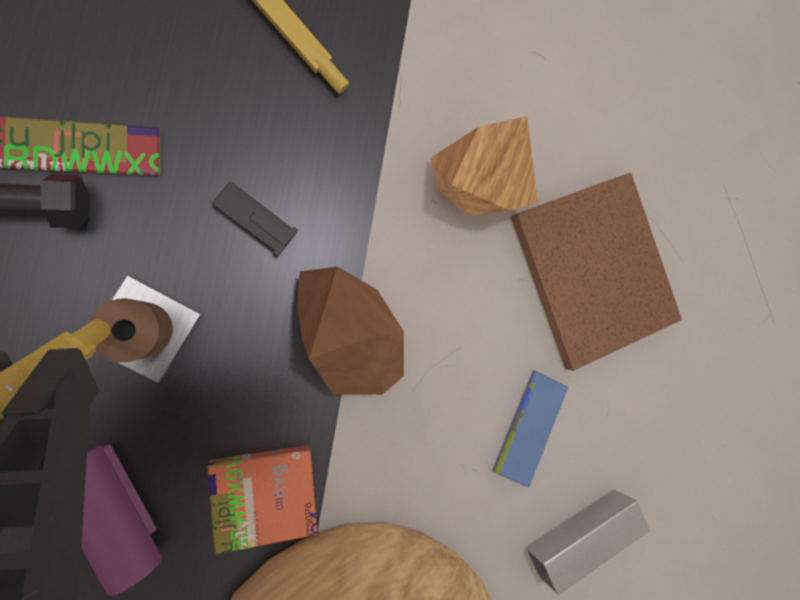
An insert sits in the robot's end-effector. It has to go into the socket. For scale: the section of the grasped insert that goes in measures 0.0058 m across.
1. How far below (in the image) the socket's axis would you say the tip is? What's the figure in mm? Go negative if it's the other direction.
-0.4
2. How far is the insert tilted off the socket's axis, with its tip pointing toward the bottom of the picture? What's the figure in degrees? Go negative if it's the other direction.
-19
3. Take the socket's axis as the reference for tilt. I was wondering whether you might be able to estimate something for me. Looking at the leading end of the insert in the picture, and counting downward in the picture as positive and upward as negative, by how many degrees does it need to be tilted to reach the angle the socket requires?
+19°
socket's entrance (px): (123, 330)
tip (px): (99, 329)
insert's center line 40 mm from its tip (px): (5, 395)
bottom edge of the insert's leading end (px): (101, 338)
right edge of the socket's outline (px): (135, 330)
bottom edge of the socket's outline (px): (123, 341)
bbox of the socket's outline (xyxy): [111, 319, 135, 341]
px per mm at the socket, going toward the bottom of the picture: 3.4
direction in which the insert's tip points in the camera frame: [-0.08, -0.28, 0.96]
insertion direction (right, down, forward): [-0.25, 0.05, 0.97]
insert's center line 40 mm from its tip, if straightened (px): (38, 330)
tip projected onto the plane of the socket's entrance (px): (110, 328)
